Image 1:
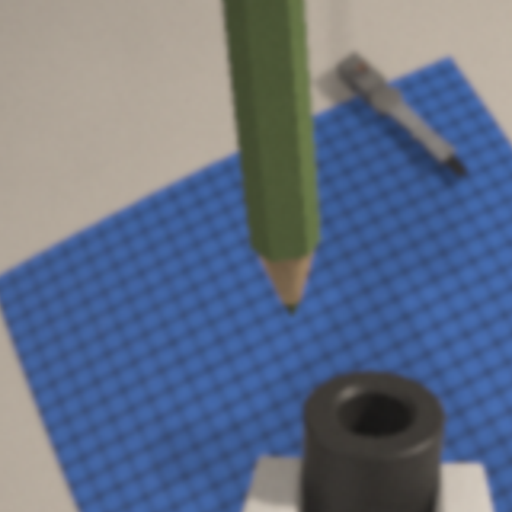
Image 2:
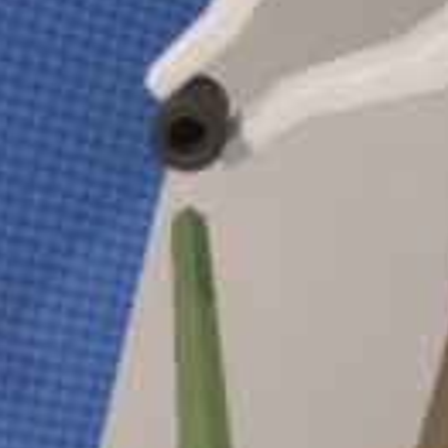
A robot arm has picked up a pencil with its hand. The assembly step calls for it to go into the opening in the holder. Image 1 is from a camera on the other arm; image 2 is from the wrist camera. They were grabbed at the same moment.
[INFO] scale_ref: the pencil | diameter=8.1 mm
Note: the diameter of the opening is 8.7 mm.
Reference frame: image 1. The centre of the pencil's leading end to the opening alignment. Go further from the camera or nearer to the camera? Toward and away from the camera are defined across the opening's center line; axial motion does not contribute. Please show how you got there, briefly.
Image 1: leading end at (292, 314), opening at (374, 409)
Image 2: leading end at (187, 206), opening at (187, 138)
Let g be the gap along the axis, d the offset away from image 1's camera, and s the offset to the right in image 1
s ≈ -9.7 mm
In image 1 it looks 10.7 mm out along the axis: 0.79 g + 0.61 d + 0.04 s = 10.7
In image 2 it looks 2.9 mm across the axis (right is positive): -0.57 d - 0.82 s = 2.9
Solving: g = 7.2 mm, d = 8.9 mm
Answer: Nearer
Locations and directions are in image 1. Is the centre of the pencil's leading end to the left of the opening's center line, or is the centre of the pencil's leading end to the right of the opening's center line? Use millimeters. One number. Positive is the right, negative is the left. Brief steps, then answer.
Leading end at (292, 314), opening at (374, 409)
Gap along the axis ≈ 7.2 mm
Pushed straight in, it lands at (292, 364)
Its miss has a component of 82.0 px to the left
Scale that way ≈ 8.46 px/mm
Offset = 82.0 / 8.46 = 9.7 mm
Answer: -9.7
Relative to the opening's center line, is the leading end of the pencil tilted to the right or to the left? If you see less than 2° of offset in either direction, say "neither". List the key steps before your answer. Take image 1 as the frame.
Leading end at (292, 314)
30 mm back along its center line: (269, 73)
If it were straight, that would be at (290, 67)
The difference has a component of 19.8 px to the left
At about 9.88 px/mm, that's 19.8 / 9.88 = 2.0 mm
Its rear end leans asin(2.0 / 30) = 4° that way, so its leading end points to the right
Answer: Right
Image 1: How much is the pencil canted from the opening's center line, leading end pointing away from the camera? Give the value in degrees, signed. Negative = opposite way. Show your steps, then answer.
If it were straight, the pencil would be seen about 58° from end-on
It's seen about 55° from end-on
Its rear end leans 58 - 55 = 3° nearer to the camera, so its leading end points further from the camera
Answer: 3
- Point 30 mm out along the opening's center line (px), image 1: (386, 164)
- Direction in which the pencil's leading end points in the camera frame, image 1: [0.04, 0.74, 0.67]
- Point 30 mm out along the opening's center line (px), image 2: (176, 190)
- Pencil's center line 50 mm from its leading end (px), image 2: (195, 323)
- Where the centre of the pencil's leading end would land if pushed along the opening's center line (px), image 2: (189, 193)
